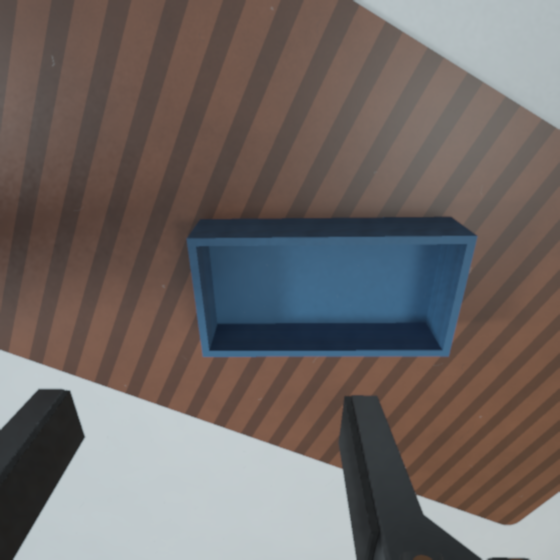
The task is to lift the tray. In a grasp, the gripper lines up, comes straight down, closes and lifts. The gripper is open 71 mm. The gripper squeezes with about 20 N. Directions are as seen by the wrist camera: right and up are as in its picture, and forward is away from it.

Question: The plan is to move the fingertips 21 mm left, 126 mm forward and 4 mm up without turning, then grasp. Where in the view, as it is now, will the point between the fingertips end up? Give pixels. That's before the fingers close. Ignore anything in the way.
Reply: (215, 333)

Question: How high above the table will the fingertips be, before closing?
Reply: 9 mm

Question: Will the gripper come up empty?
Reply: Yes

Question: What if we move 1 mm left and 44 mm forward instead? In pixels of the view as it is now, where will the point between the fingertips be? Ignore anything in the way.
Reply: (227, 374)

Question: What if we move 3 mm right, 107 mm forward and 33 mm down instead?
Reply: (250, 404)

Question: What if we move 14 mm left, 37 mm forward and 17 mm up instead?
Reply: (190, 332)

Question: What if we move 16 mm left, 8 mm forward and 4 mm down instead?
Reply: (159, 420)

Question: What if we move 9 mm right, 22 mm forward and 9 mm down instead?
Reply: (249, 417)

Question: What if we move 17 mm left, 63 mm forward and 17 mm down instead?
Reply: (199, 401)
